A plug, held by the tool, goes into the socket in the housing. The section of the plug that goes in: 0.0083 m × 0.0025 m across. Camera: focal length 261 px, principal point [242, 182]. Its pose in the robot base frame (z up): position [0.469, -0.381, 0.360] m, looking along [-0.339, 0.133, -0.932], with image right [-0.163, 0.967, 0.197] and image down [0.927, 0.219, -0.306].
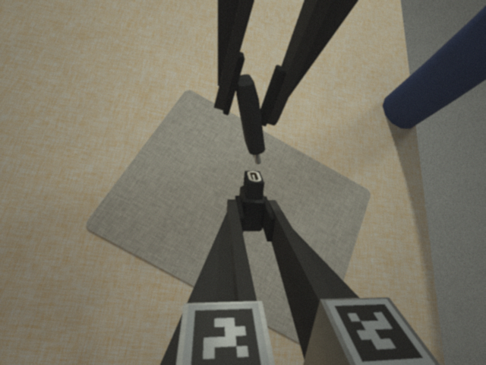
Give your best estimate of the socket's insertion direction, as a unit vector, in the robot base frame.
[0.71, 0.18, -0.68]
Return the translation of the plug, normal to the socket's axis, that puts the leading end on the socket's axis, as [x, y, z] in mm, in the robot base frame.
[1.6, -0.7, 1.5]
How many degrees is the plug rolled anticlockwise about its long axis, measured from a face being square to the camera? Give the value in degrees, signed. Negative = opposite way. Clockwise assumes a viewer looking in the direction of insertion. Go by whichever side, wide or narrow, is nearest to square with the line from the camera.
7
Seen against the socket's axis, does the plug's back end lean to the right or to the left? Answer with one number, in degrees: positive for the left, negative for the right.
12
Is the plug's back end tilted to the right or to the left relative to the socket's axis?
left
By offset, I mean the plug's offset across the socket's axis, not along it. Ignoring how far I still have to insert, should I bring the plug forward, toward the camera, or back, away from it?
I should bring it forward.
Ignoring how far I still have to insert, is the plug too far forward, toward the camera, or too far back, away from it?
It's too far back.
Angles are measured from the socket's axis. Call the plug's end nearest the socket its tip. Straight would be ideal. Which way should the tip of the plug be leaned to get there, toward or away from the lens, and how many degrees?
Toward the lens, 18°
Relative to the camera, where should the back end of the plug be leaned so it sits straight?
Away from the camera
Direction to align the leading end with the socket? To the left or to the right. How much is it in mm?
0.4 mm left
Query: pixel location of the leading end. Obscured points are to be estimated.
[256, 159]
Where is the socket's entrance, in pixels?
[254, 176]
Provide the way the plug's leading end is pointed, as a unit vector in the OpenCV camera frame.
[0.16, 0.74, 0.66]
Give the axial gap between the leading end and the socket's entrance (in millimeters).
7.1
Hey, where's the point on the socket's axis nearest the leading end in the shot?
[255, 160]
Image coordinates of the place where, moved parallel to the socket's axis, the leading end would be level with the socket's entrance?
[255, 174]
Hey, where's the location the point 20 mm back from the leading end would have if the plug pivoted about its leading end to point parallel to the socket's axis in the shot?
[261, 111]
